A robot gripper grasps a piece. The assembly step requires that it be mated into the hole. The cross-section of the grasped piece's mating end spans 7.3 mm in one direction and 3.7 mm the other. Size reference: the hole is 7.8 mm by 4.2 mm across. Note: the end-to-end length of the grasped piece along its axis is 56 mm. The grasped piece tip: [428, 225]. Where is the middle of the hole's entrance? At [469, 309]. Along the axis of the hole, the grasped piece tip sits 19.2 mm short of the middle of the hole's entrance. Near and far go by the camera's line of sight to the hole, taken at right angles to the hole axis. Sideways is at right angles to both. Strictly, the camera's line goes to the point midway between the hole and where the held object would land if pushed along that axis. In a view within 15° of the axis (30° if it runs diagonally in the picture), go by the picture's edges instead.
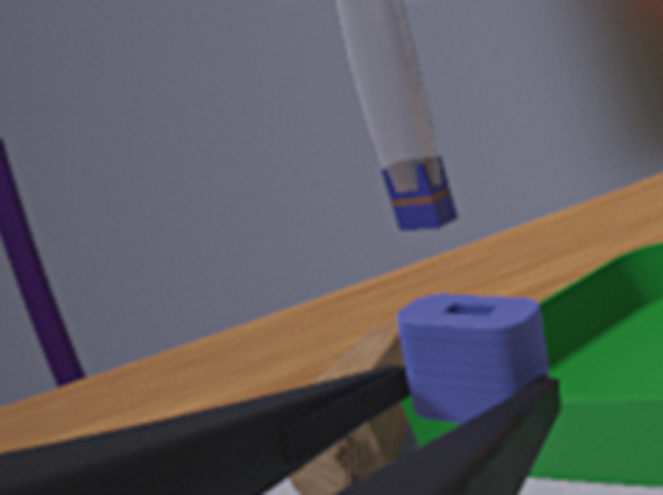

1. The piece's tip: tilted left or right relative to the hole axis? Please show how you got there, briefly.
Tip at [428, 225]
20 mm back along its center line: [385, 67]
If it were straight, that would be at [411, 63]
The difference has a component of 26.6 px left
At about 8.05 px/mm, that's 26.6 / 8.05 = 3.3 mm
Its back end leans asin(3.3 / 20) = 9° that way, so its tip points right
So: Right
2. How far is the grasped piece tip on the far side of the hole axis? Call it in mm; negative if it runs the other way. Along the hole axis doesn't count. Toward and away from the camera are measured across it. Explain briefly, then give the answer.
Tip at [428, 225], hole at [469, 309]
Gap along the axis ≈ 19.2 mm
Pushed straight in, it lands at [450, 367]
Its miss has a component of 55.3 px toward the camera
Scale that way ≈ 2.57 px/mm
Offset = 55.3 / 2.57 = 21.5 mm
So: -21.5
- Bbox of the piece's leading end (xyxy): [399, 218, 459, 231]
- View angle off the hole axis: 71°
